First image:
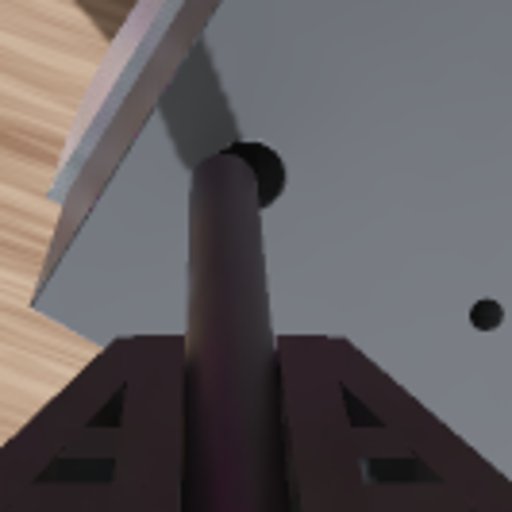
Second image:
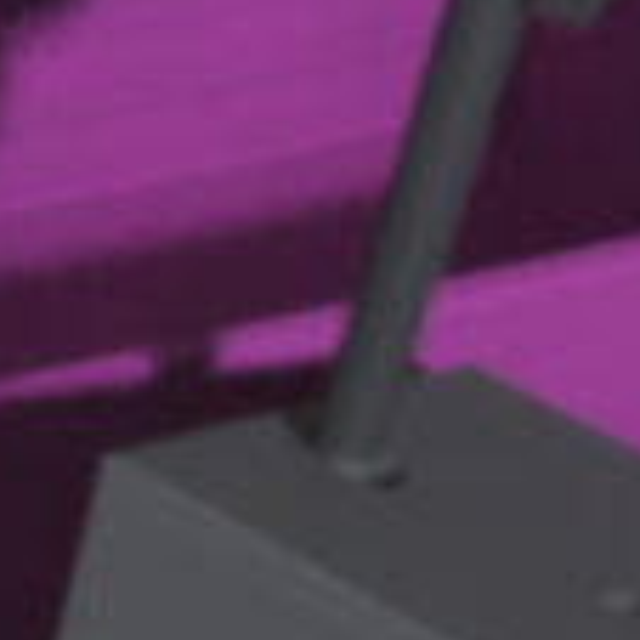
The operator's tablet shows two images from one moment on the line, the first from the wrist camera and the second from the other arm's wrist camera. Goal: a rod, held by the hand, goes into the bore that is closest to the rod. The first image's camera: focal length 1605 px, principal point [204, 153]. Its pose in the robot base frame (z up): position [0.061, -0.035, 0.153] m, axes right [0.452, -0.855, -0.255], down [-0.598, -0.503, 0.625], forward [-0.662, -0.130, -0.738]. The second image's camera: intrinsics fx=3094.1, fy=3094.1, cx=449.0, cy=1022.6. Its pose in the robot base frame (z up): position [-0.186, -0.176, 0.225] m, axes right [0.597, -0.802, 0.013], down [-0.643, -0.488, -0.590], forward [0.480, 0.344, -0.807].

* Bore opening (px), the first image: [249, 175]
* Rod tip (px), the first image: [223, 185]
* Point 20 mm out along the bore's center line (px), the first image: [250, 249]
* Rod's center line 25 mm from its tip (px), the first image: [227, 288]
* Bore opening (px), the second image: [368, 466]
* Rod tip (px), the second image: [345, 446]
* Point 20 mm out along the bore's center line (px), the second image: [435, 240]
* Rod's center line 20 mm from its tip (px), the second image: [416, 220]
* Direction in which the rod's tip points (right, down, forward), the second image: [-0.30, 0.81, 0.51]
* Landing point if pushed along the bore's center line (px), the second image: [340, 461]
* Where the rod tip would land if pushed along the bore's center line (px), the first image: [223, 181]
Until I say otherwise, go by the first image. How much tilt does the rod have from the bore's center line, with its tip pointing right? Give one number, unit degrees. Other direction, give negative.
-1
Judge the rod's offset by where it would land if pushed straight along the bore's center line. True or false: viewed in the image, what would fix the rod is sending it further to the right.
True
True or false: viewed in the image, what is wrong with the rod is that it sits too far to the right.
False
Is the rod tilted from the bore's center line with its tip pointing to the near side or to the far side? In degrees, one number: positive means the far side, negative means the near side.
-1
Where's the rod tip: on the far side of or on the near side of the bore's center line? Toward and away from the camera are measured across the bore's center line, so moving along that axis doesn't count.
Far side
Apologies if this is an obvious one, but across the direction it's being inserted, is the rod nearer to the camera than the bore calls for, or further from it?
further
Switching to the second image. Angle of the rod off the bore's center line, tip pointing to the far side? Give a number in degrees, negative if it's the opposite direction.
1
